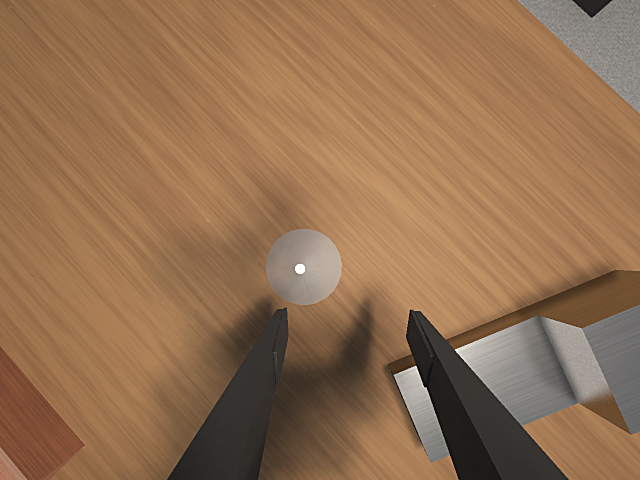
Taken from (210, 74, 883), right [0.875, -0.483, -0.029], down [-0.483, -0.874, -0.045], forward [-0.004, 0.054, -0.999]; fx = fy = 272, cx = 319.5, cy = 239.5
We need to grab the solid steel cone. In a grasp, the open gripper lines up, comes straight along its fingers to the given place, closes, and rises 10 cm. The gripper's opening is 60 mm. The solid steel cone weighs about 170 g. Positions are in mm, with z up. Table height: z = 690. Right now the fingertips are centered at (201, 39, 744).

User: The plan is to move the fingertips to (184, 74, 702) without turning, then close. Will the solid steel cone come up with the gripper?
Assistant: No

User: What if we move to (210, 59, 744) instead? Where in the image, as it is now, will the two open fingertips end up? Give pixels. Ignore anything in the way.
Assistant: (284, 277) and (403, 278)

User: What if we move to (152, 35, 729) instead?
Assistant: (218, 362) and (324, 364)

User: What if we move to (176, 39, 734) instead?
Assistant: (249, 339) and (360, 341)

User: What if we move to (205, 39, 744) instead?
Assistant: (293, 318) and (413, 320)

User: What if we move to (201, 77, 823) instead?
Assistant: (154, 259) and (426, 262)

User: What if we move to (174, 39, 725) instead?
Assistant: (251, 335) and (355, 337)

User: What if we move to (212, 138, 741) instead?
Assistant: (218, 146) and (330, 146)
